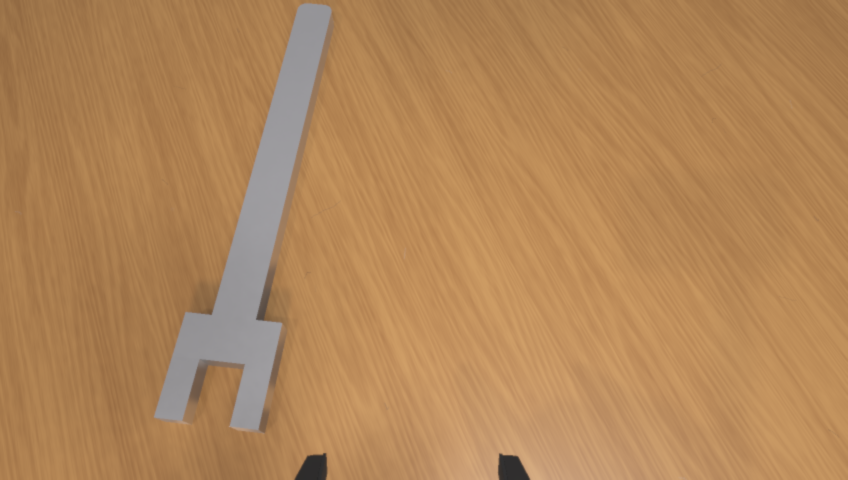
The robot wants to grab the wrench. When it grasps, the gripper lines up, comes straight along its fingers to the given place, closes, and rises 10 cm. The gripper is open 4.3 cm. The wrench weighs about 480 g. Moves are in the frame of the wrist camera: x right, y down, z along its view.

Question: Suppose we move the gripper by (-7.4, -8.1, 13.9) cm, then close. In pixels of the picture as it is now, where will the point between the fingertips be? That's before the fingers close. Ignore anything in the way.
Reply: (268, 189)

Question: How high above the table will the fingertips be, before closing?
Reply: 0.9 cm

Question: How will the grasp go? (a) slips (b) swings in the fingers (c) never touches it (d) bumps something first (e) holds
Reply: e
